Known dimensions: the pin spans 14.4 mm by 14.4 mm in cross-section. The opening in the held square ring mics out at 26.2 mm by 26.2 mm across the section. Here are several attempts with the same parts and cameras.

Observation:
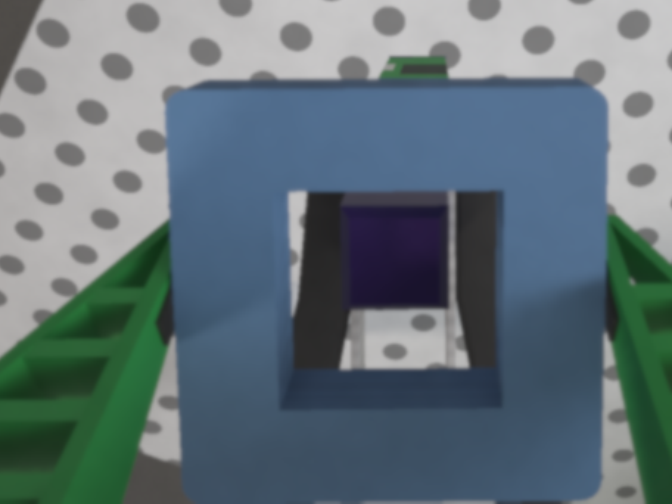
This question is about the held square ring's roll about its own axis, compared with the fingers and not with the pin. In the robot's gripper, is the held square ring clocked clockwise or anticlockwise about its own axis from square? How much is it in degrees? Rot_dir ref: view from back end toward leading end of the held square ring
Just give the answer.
0 degrees
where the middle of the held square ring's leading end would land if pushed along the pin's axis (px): (394, 262)
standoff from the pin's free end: 2.8 mm

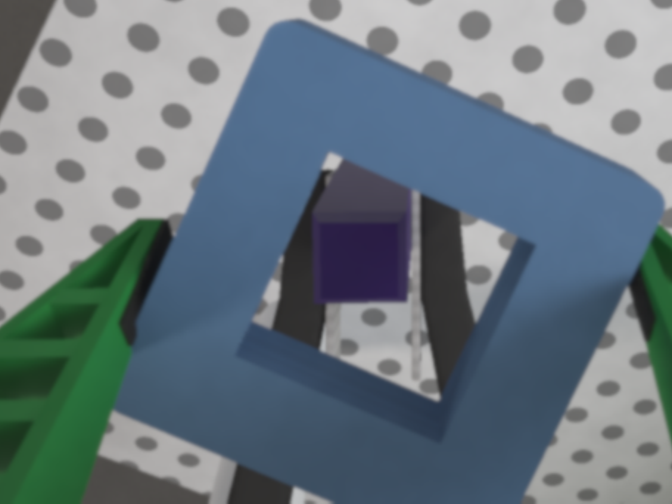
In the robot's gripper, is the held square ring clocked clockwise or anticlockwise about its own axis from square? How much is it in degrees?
25 degrees clockwise
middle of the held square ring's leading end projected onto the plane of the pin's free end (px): (395, 228)
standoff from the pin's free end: 16.2 mm
